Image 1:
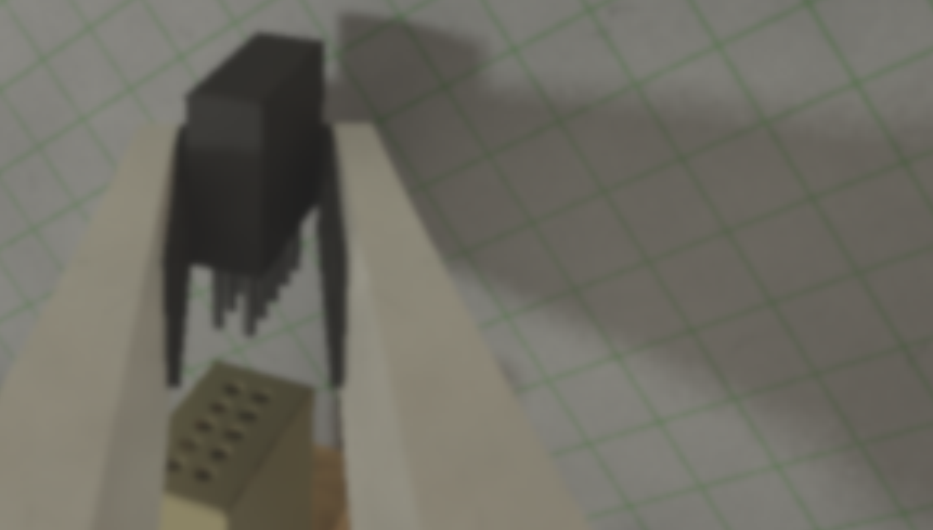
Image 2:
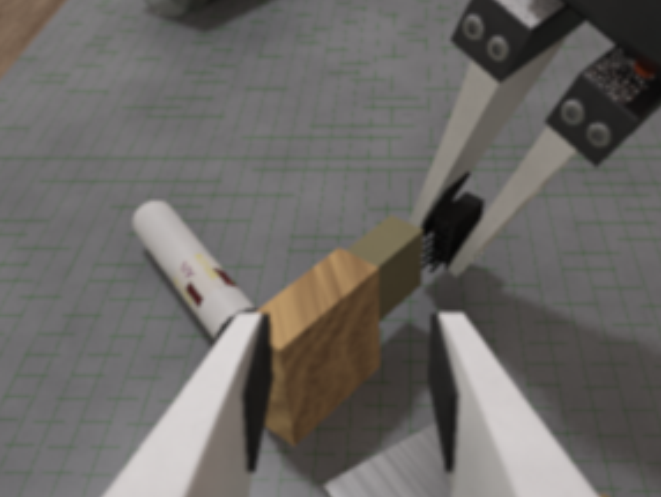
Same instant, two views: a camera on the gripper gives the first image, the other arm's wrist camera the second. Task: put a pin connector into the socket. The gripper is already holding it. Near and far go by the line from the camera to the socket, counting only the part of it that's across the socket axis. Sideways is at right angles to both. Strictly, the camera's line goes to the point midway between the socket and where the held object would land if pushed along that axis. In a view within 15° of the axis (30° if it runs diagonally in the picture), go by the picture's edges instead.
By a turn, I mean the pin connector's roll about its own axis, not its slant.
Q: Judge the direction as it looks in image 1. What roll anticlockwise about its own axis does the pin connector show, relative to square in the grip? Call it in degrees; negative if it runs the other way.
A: -22
